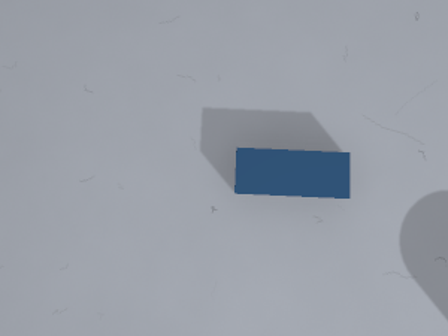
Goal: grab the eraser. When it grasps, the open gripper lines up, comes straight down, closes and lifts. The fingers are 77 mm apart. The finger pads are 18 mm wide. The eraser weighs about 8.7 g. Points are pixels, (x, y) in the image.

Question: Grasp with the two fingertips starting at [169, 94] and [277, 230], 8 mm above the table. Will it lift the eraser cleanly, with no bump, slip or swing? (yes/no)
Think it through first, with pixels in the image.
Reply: Way in: clear.
The fingers overlap it by 3 mm from their tips.
They meet a corner or a slope.
That's too steep for friction to hold.
Answer: no
